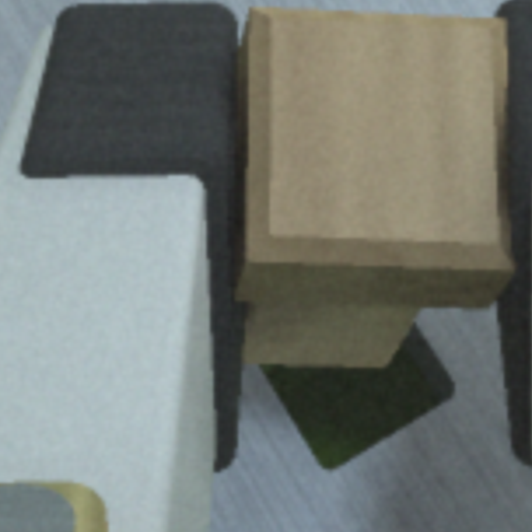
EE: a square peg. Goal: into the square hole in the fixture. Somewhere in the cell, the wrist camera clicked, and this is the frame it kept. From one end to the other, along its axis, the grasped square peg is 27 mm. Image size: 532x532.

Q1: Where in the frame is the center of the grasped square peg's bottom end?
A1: [311, 286]
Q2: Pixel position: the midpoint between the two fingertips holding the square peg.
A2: [368, 150]
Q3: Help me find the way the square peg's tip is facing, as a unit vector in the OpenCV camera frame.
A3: [-0.14, 0.48, 0.87]
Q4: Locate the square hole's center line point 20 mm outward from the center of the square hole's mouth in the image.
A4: [345, 240]
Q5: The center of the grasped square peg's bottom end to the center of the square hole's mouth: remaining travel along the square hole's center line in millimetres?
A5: 7.5 mm
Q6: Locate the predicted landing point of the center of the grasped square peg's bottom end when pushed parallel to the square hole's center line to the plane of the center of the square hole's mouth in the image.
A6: [315, 331]
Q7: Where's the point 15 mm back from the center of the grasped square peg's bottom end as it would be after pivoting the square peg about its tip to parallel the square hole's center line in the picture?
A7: [302, 182]
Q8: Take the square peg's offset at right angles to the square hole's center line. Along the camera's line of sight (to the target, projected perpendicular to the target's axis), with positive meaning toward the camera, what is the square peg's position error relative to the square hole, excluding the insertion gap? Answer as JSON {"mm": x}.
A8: {"mm": -2.5}
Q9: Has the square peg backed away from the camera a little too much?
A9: Yes
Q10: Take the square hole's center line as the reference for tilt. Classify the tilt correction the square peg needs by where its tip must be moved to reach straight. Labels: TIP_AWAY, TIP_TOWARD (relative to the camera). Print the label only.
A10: TIP_TOWARD
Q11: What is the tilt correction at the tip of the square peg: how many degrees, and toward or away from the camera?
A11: 6° toward the camera
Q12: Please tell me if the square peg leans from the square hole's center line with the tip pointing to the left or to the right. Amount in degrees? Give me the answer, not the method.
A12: Left, 9°
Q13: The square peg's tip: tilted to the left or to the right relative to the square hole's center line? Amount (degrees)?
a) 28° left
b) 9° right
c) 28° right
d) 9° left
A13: d
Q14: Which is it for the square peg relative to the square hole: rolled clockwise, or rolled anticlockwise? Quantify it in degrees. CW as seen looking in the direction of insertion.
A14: Clockwise, 31°
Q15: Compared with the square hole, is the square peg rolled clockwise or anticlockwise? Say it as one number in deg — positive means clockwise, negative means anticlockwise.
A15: 31
